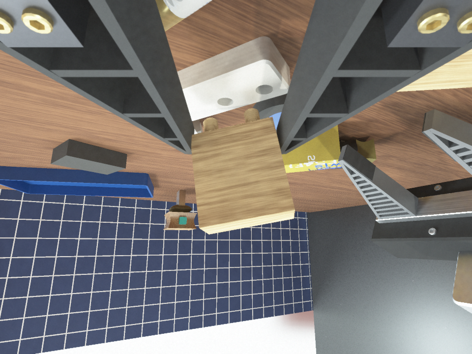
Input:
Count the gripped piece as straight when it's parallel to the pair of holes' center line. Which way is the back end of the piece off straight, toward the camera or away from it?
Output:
Toward the camera, by 9°.
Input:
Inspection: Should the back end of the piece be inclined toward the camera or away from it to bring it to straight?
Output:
The back end should be inclined 9° away from the camera.
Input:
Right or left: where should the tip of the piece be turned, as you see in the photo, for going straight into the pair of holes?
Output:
right
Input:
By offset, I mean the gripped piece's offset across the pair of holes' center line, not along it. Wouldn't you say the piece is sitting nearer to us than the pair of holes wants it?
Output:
No
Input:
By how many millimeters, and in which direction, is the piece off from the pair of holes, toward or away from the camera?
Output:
12.2 mm away from the camera
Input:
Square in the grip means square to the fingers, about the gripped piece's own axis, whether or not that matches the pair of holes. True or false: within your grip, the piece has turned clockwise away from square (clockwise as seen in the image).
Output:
False
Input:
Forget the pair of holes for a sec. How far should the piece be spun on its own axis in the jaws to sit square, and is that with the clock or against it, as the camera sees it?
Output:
10 degrees with the clock
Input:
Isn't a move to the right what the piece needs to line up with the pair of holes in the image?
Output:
Yes
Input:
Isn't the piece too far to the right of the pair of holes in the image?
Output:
No
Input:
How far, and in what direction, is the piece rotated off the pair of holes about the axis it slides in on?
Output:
22 degrees clockwise
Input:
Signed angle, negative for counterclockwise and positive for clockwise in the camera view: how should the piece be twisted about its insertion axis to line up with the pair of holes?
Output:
-22°
